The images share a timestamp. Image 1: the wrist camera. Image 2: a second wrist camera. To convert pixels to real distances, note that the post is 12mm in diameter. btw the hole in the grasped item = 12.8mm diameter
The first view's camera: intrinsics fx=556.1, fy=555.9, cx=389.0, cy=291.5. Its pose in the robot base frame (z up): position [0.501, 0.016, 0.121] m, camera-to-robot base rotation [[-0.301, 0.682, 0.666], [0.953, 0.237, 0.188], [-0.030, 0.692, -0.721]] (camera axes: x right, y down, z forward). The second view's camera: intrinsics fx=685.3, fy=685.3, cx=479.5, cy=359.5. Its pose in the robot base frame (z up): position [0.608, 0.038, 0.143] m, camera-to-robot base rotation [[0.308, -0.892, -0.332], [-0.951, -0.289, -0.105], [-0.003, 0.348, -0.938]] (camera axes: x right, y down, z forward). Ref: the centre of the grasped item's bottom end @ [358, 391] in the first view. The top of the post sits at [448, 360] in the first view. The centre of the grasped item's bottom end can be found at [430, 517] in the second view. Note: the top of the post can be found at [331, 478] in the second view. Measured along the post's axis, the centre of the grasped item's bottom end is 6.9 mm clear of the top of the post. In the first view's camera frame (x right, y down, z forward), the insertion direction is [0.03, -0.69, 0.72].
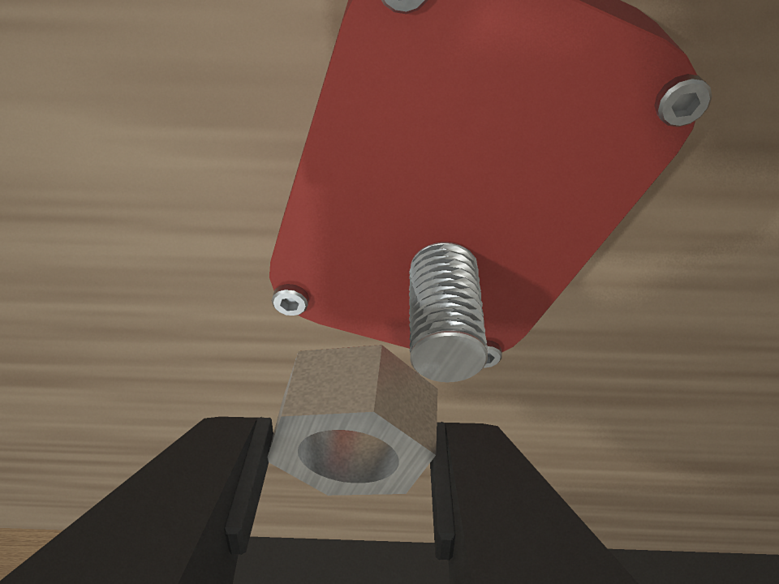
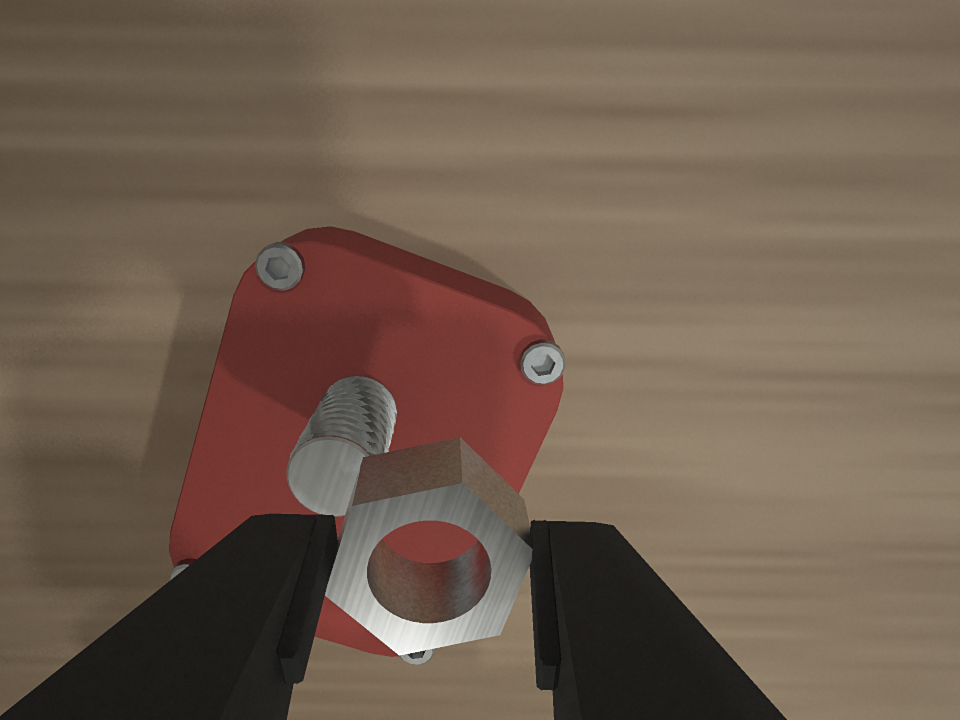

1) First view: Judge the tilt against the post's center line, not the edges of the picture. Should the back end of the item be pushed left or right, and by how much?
Right, 3°
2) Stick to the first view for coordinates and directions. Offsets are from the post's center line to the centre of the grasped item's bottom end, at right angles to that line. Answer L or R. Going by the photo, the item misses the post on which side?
L
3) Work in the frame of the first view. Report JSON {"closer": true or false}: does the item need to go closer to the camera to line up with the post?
{"closer": false}
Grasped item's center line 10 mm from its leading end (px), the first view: [348, 456]
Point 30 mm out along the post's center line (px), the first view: [461, 573]
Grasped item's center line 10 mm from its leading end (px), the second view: [429, 572]
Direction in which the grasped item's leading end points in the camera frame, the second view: [-0.05, -0.35, 0.94]
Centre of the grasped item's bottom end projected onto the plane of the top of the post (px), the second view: [434, 486]
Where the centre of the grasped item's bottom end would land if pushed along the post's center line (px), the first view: [361, 353]
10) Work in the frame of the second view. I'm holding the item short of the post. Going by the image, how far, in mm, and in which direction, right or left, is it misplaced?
12.7 mm, right
